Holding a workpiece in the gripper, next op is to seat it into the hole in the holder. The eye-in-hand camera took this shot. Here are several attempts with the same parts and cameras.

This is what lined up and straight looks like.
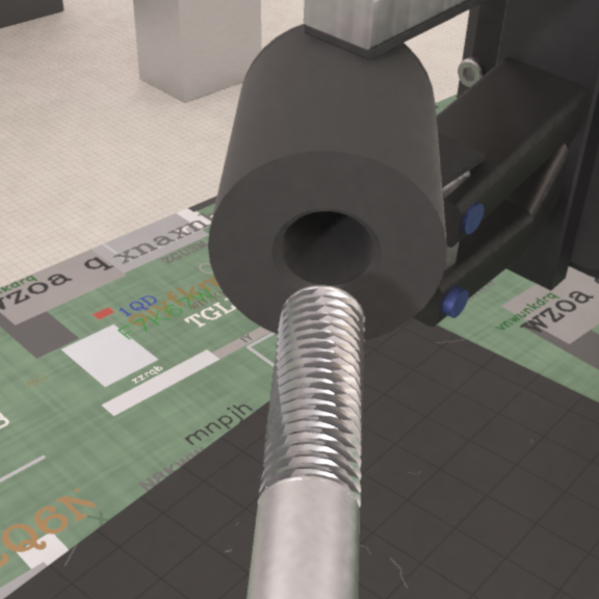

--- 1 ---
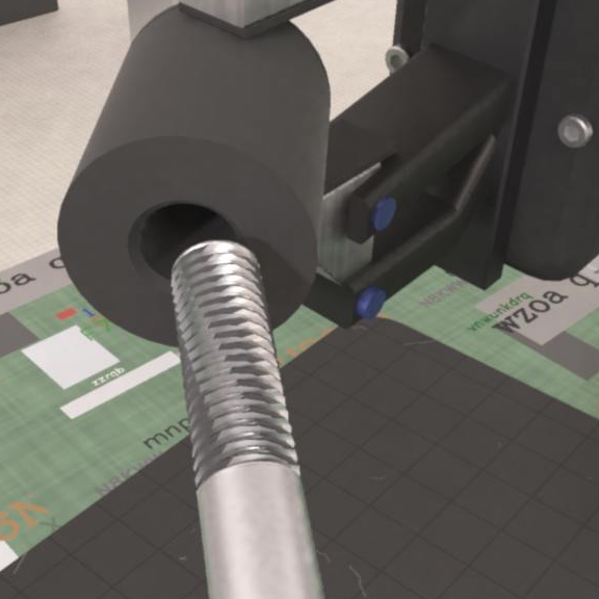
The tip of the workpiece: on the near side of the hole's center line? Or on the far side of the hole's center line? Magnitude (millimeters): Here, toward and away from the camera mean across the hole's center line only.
near side, 1.3 mm
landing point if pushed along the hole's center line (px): (219, 246)
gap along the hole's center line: 3.5 mm

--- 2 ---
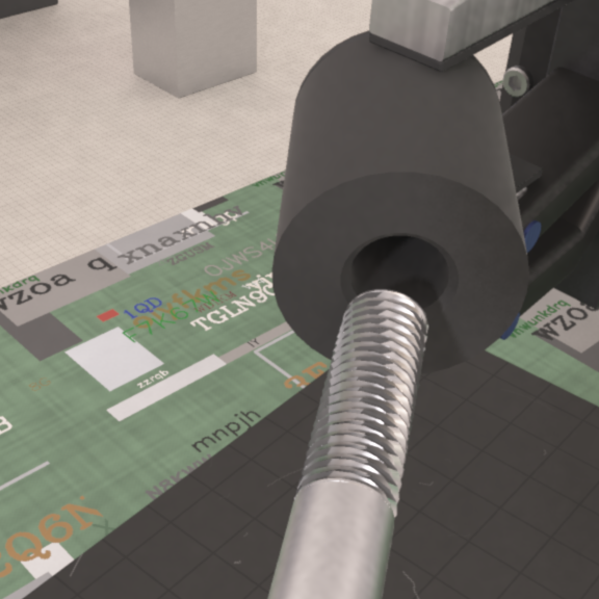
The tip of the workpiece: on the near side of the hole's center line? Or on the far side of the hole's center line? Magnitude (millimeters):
far side, 2.0 mm
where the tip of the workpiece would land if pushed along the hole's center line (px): (386, 298)
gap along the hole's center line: 3.3 mm

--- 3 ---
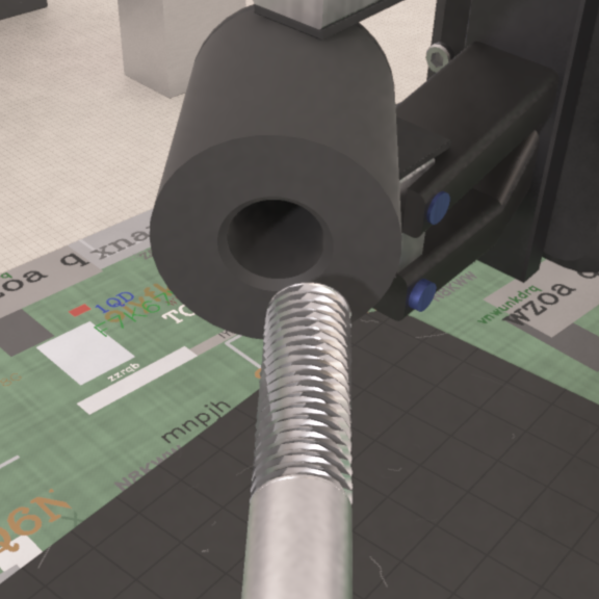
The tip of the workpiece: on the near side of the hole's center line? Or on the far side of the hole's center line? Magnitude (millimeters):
far side, 3.4 mm
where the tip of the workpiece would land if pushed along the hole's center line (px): (310, 277)
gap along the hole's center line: 5.4 mm

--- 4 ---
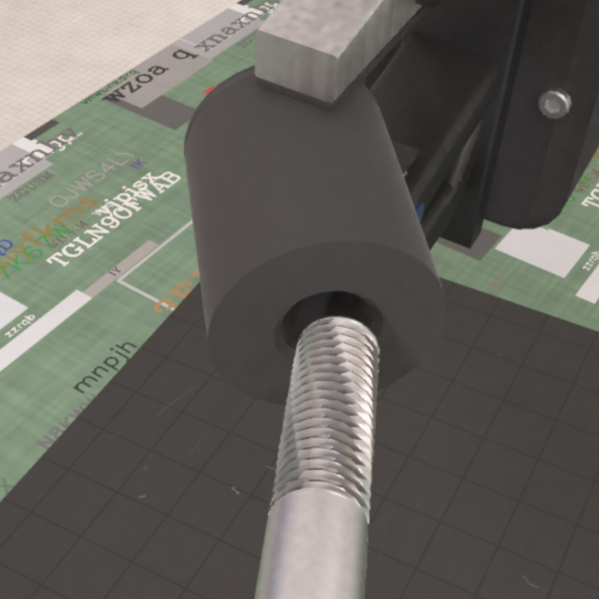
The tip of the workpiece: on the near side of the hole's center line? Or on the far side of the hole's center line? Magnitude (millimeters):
near side, 2.0 mm
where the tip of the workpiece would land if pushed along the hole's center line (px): (330, 316)
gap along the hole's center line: 4.2 mm

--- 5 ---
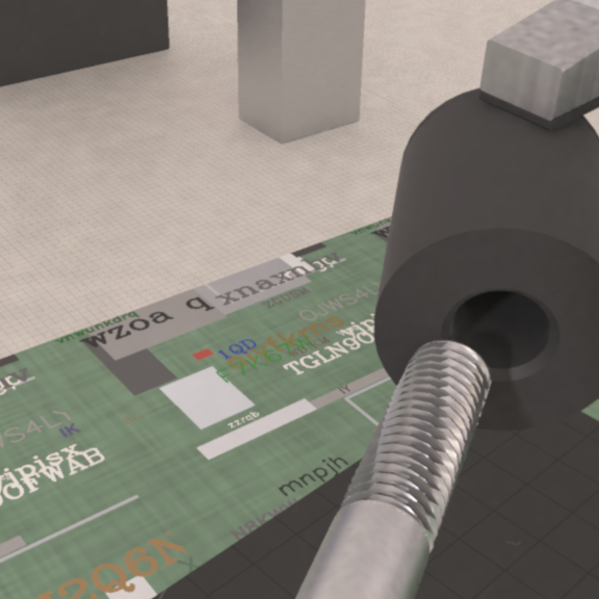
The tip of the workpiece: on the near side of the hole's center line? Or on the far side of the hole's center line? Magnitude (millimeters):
far side, 2.4 mm
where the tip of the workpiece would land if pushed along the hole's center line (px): (451, 353)
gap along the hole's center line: 3.0 mm

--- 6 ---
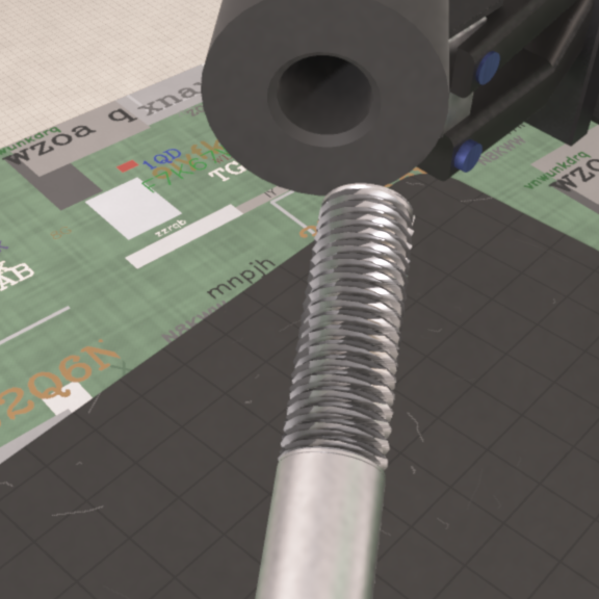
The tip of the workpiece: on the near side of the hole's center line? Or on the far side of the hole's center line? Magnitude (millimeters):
near side, 2.6 mm
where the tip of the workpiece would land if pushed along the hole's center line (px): (377, 84)
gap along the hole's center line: 18.1 mm

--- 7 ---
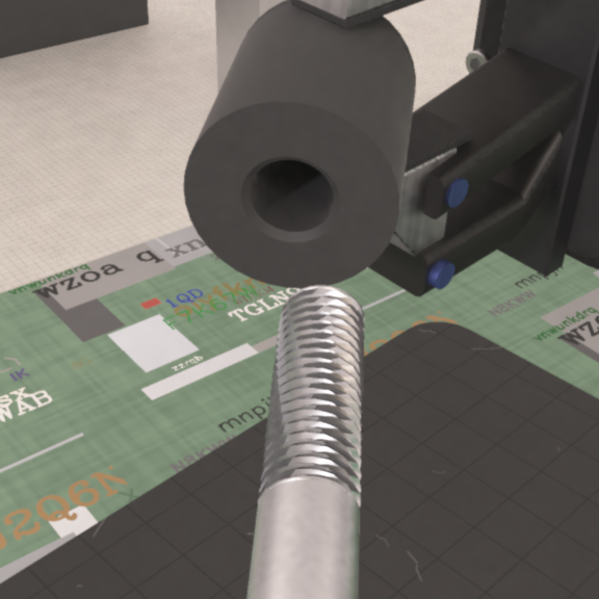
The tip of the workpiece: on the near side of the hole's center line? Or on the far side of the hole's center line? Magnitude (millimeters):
near side, 2.0 mm
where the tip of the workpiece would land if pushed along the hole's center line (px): (347, 199)
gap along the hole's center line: 20.8 mm
